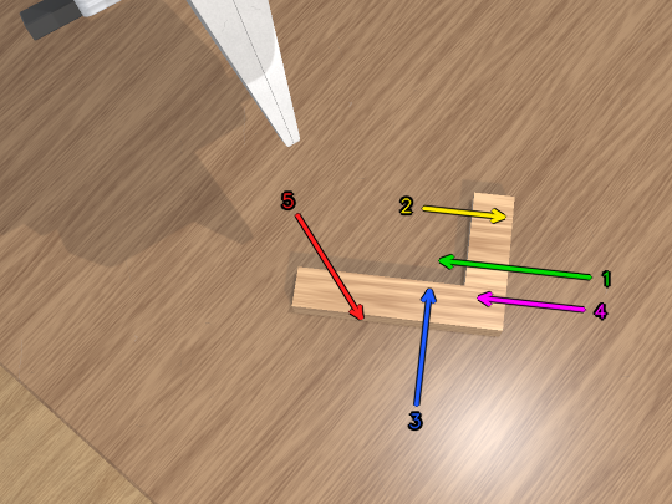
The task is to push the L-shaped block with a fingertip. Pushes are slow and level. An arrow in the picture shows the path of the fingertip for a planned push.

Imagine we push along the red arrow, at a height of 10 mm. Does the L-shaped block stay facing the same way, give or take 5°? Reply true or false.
false

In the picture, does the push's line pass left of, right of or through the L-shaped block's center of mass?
Left of it

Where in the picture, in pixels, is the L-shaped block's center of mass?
(428, 283)

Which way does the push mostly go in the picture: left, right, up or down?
down

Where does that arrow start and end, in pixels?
From (297, 215) to (360, 317)
